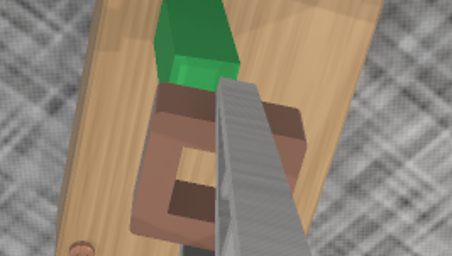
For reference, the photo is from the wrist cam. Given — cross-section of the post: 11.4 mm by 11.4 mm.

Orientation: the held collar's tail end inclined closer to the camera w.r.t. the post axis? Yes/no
Yes
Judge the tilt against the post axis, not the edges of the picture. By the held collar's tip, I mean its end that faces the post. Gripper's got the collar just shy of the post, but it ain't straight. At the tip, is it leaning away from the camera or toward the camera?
Away
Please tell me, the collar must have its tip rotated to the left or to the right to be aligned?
To the left.
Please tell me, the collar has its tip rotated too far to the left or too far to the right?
Too far to the right.
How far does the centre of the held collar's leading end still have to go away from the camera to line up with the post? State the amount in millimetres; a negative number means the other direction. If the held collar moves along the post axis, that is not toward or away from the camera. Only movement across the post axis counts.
0
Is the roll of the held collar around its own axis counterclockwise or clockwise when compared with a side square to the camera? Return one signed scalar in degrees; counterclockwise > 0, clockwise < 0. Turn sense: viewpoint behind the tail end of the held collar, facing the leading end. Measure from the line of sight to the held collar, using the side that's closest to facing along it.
-13.6
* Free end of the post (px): x=201, y=91
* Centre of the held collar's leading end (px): x=214, y=154
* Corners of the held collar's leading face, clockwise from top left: x=158, y=79, x=302, y=108, x=267, y=224, x=132, y=197
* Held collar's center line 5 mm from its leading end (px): x=215, y=173
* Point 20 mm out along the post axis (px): x=216, y=164
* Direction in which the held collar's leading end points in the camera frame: [0.10, -0.37, 0.93]
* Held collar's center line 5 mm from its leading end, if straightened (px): x=218, y=174
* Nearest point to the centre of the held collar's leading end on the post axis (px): x=214, y=154
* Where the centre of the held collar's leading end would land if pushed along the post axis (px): x=201, y=91
